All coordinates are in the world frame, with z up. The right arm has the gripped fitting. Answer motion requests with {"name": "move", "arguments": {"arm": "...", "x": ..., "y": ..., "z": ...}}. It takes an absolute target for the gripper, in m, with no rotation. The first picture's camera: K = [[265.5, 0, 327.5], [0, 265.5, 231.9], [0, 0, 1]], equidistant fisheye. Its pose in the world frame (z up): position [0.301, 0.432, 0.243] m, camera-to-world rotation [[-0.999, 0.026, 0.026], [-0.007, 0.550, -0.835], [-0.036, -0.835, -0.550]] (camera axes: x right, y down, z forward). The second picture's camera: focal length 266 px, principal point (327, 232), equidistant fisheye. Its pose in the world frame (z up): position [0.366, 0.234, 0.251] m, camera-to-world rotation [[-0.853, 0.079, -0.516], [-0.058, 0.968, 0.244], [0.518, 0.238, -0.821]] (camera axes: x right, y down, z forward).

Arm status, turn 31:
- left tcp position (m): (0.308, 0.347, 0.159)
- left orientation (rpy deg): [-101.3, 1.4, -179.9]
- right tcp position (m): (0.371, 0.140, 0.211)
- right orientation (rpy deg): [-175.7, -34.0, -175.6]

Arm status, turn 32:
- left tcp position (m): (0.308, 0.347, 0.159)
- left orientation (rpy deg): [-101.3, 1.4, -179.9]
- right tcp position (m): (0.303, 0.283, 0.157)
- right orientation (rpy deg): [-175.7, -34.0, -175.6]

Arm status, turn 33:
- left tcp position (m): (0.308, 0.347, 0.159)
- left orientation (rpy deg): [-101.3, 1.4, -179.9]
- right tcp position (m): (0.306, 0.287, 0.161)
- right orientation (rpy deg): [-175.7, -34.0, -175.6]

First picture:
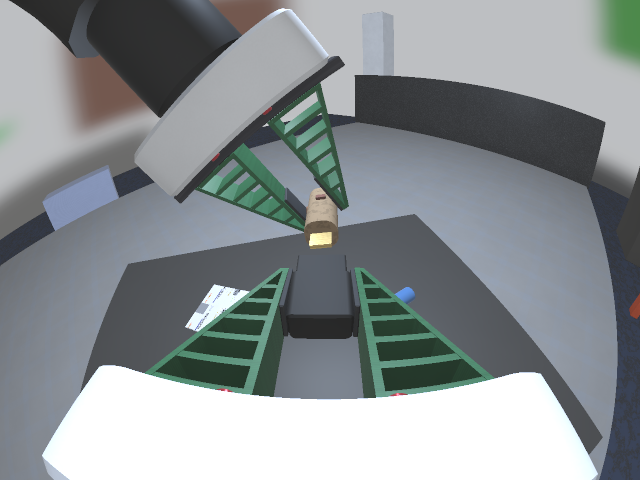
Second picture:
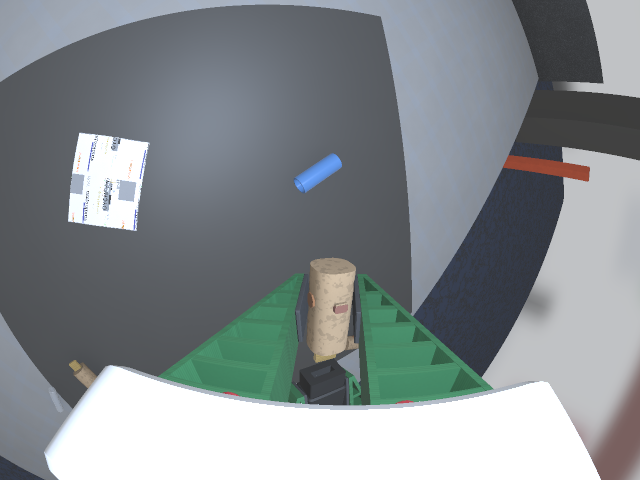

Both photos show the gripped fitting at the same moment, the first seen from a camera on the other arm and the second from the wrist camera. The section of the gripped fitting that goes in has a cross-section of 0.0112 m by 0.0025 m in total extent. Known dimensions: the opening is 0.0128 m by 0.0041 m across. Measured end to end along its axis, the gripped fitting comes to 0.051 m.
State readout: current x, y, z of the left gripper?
(0.308, 0.347, 0.159)
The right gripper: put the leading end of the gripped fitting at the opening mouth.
{"name": "move", "arguments": {"arm": "right", "x": 0.305, "y": 0.299, "z": 0.159}}
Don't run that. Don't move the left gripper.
{"name": "move", "arguments": {"arm": "left", "x": 0.308, "y": 0.347, "z": 0.159}}
